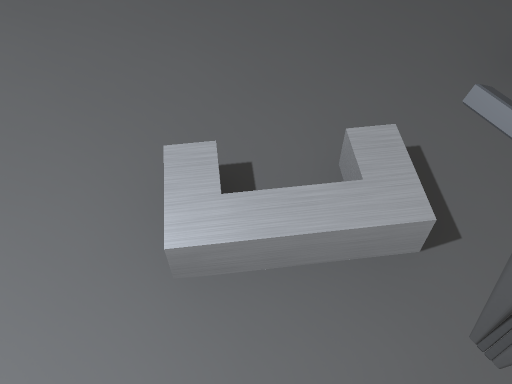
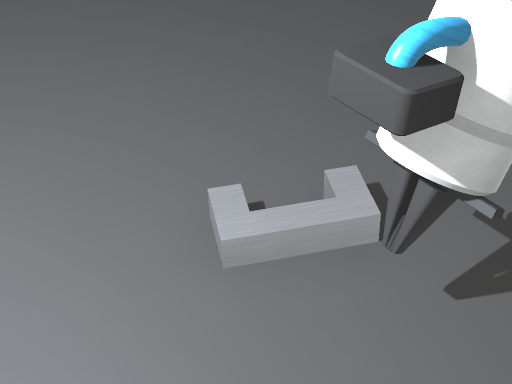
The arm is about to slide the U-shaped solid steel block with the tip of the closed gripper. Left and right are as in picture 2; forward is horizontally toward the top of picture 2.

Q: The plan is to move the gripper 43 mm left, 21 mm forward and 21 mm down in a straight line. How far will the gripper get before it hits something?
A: All the way
